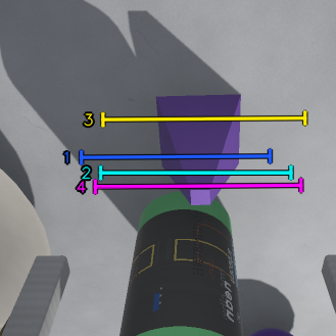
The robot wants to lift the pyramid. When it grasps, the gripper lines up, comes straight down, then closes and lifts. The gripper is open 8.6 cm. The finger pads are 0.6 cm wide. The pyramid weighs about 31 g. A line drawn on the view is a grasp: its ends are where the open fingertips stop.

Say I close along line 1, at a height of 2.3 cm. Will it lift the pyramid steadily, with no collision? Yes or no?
Yes
